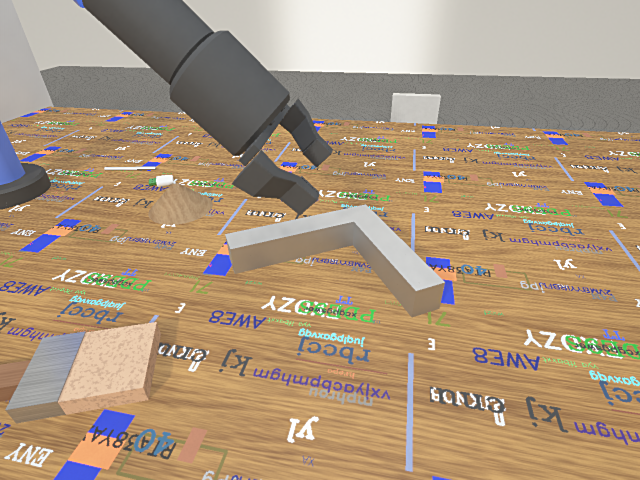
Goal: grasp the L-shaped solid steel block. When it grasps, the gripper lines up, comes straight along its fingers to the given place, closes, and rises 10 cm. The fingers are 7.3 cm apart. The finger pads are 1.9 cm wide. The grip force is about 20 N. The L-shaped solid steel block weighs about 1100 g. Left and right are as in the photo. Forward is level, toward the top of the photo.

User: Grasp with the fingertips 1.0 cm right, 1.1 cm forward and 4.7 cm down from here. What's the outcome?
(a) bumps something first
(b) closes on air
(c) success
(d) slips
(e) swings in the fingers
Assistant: d

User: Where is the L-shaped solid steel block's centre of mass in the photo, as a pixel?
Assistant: (340, 246)
